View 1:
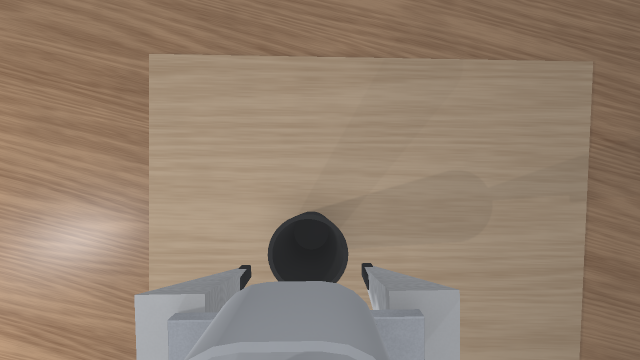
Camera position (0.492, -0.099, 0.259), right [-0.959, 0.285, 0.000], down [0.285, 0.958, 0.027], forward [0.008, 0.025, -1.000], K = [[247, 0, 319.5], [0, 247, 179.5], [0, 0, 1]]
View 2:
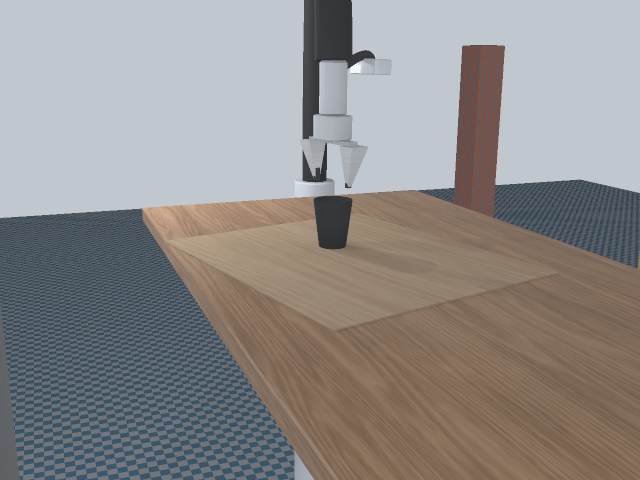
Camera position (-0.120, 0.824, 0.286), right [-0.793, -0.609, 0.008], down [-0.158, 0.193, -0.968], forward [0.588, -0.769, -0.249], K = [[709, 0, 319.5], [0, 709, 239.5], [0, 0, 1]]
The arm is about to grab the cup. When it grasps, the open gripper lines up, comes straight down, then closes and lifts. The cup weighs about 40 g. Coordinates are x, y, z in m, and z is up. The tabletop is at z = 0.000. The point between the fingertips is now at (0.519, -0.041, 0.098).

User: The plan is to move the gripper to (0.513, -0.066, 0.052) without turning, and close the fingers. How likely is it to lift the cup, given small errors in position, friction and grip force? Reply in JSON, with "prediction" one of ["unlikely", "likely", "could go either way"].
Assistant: {"prediction": "could go either way"}

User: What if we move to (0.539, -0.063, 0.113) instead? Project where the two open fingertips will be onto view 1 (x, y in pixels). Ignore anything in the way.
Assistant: (200, 255) and (321, 253)

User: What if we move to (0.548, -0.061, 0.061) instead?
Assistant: (221, 238) and (311, 237)
